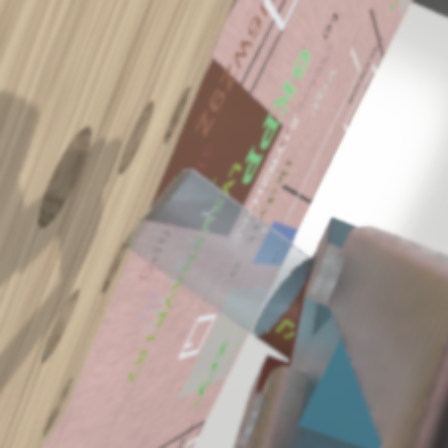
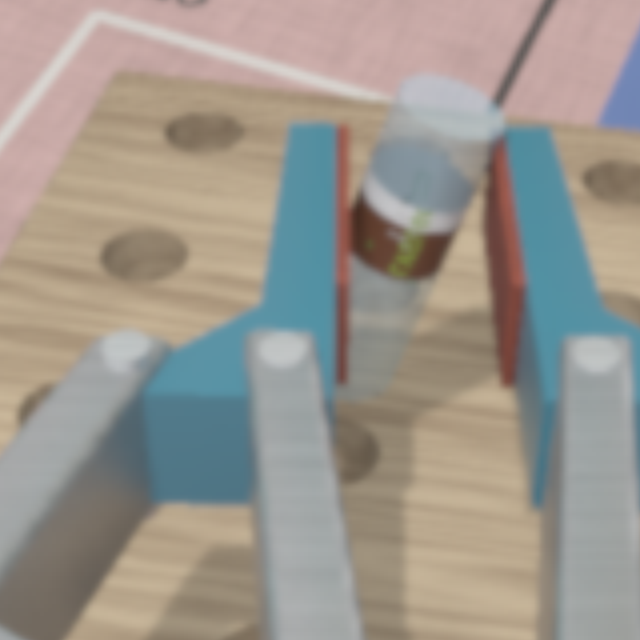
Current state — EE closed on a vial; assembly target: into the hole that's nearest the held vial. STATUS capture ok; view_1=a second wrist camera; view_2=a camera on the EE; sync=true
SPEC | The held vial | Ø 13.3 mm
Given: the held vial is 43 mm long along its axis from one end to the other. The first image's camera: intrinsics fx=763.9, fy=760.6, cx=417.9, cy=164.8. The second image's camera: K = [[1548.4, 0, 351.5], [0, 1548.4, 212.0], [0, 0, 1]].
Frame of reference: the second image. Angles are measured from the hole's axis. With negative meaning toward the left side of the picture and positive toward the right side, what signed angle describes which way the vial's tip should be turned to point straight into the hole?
+16°
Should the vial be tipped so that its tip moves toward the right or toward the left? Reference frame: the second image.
Its tip should move toward the right.
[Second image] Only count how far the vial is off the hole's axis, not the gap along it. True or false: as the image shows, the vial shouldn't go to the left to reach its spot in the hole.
False
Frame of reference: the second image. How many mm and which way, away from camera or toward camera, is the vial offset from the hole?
4.8 mm away from the camera.
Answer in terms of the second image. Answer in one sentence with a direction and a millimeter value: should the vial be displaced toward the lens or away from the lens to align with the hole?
It should be displaced 4.8 mm toward the lens.
